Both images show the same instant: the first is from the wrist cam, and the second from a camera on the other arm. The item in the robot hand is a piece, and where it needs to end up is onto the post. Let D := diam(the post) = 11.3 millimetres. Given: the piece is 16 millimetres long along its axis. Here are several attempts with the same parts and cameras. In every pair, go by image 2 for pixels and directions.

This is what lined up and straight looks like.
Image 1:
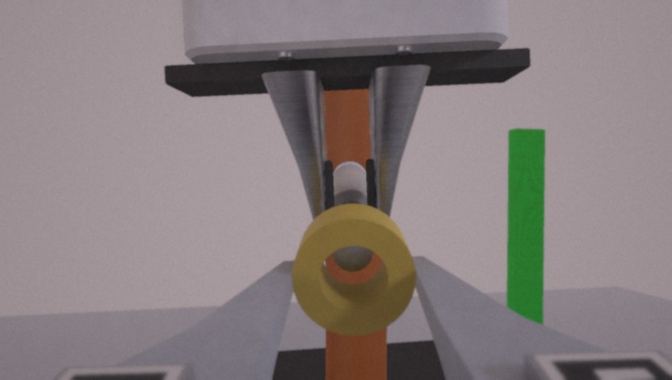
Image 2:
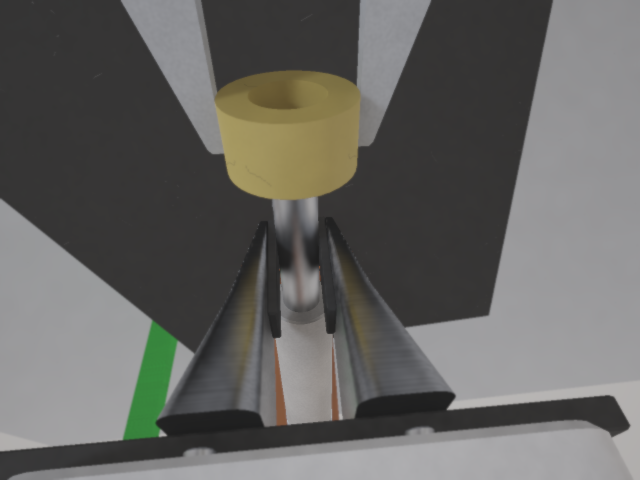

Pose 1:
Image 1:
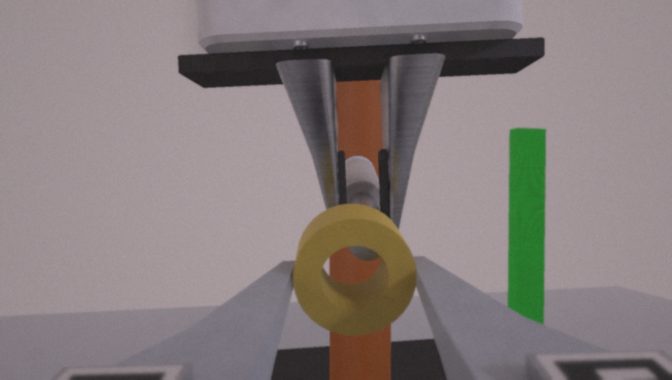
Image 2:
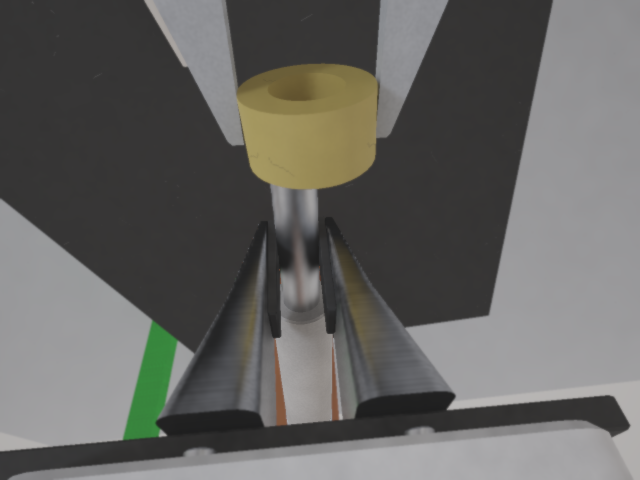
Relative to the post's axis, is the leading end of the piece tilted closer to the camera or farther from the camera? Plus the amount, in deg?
0°
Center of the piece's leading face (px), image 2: x=312, y=155

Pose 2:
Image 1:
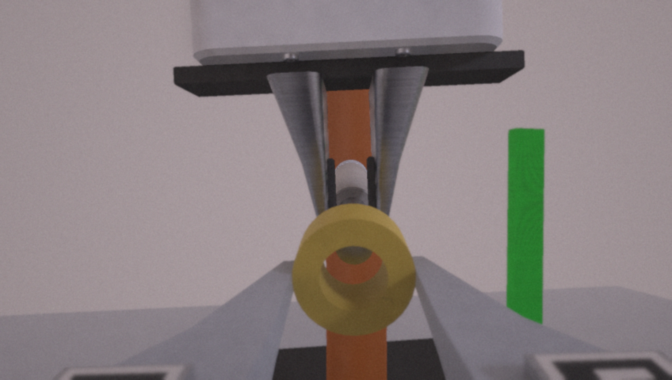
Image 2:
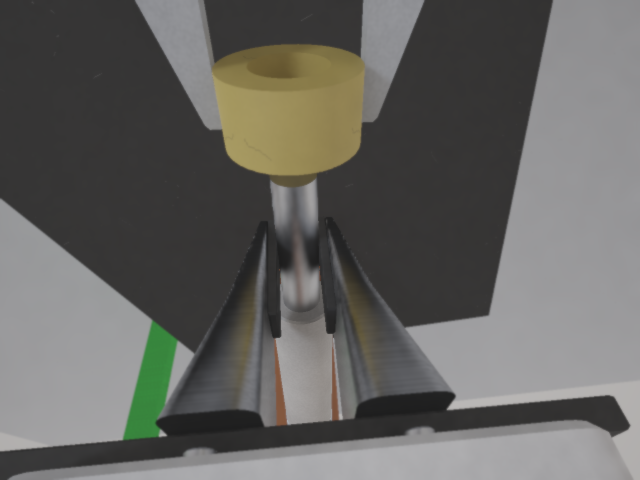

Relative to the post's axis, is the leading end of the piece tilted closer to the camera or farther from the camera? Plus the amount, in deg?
0°
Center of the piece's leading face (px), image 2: x=293, y=141

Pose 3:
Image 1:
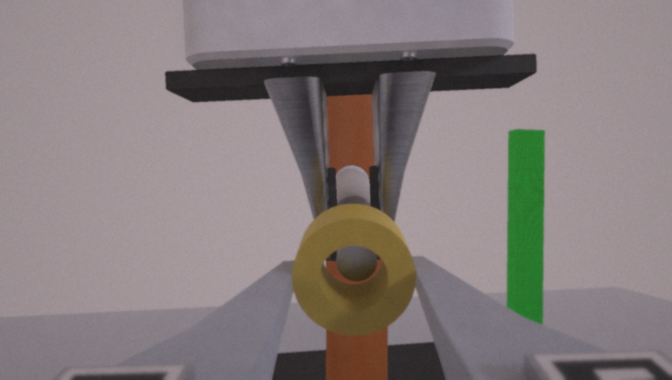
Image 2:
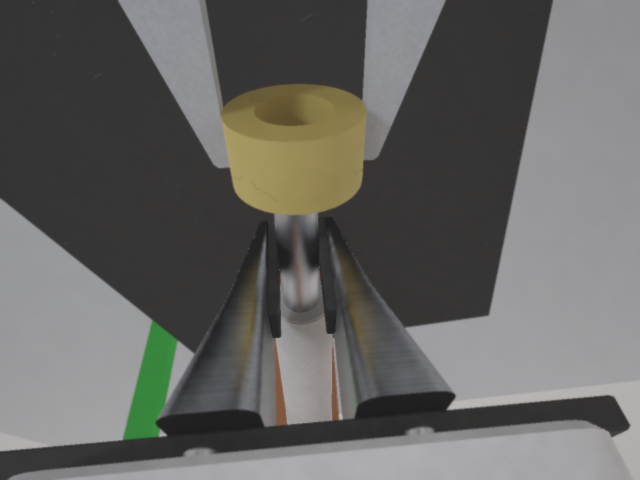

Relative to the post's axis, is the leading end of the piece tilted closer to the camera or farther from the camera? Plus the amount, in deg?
0°
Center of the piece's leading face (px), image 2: x=297, y=177

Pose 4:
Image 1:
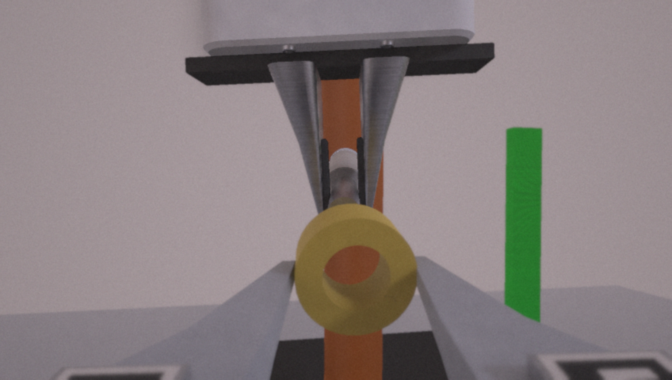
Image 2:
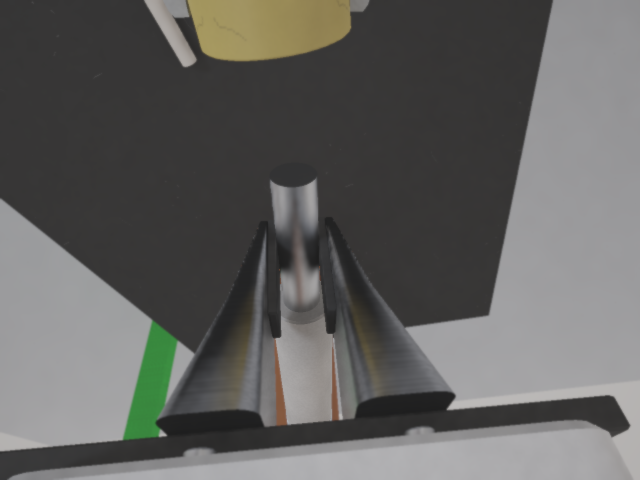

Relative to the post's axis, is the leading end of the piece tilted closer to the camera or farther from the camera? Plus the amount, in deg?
0°
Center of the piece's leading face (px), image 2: x=276, y=36
